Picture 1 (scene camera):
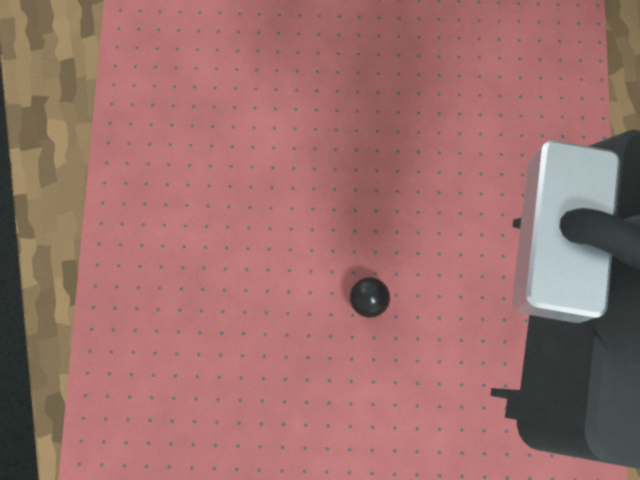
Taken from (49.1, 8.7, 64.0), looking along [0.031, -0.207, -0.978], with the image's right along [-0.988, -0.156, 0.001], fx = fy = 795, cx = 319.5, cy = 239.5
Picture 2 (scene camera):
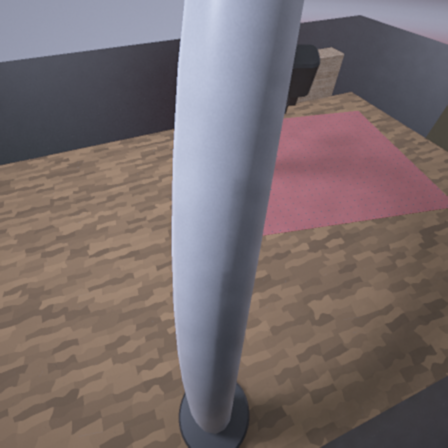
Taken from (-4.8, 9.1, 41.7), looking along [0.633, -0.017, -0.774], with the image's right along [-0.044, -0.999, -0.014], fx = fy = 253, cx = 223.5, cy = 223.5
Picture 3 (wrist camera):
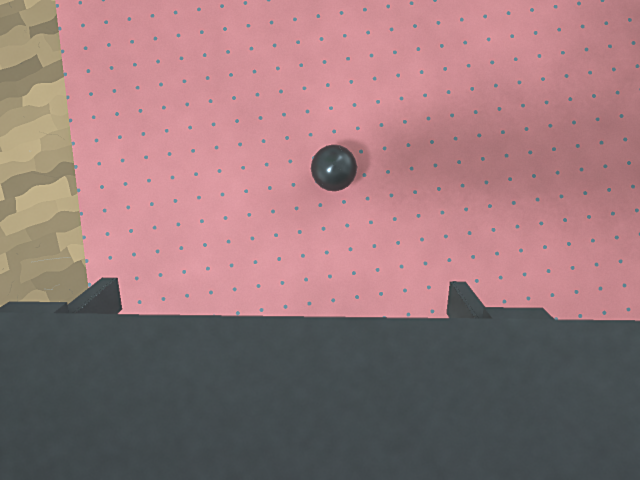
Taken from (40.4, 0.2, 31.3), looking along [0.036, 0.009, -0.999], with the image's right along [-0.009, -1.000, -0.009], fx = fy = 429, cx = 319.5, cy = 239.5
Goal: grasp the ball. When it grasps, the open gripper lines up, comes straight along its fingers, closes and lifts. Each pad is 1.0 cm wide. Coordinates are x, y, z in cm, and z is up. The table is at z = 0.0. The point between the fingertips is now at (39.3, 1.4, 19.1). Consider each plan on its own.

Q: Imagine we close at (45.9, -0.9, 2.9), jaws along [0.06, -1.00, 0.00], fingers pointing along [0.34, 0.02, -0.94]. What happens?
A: It slips out as the fingers close.

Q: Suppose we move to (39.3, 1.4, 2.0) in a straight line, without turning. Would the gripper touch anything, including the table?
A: No

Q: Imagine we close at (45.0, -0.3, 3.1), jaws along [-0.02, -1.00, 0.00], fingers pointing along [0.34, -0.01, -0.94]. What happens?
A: The fingers miss it, and close on air.
